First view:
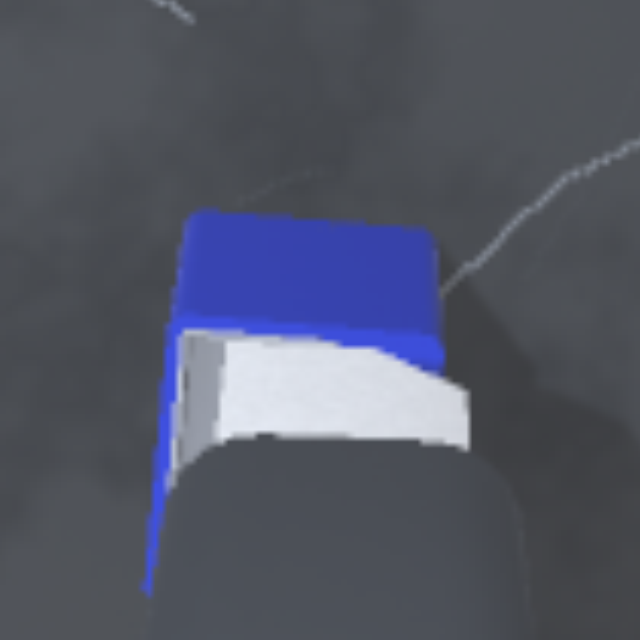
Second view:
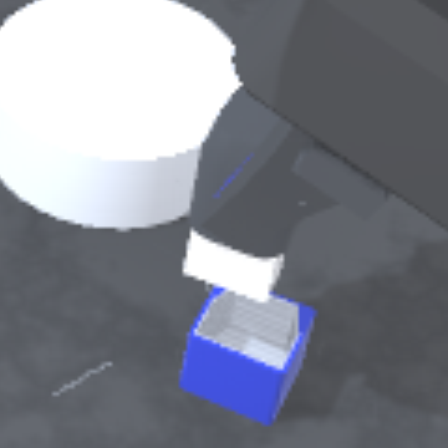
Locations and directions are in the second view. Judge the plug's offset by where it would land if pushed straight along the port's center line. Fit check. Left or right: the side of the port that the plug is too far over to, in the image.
Left
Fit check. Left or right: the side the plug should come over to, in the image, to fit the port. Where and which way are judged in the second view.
Right
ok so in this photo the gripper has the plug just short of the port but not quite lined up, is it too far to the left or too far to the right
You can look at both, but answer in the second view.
too far to the left
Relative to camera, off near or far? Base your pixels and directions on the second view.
Far
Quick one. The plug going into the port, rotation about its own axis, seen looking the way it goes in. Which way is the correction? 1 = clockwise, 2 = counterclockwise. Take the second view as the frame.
1
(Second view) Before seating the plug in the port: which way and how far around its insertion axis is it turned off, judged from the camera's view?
counterclockwise 2.2°
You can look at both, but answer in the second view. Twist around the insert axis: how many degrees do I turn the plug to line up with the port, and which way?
2.2°, clockwise
